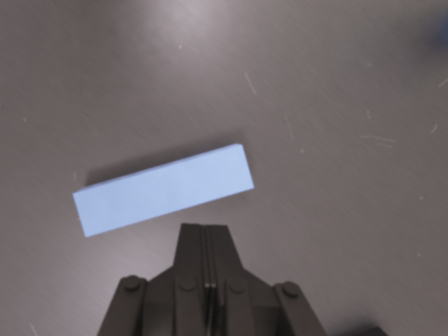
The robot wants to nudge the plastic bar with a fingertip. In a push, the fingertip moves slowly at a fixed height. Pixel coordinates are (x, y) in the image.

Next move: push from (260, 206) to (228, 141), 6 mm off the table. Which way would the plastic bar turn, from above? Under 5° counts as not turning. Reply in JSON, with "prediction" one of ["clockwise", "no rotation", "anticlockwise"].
{"prediction": "anticlockwise"}
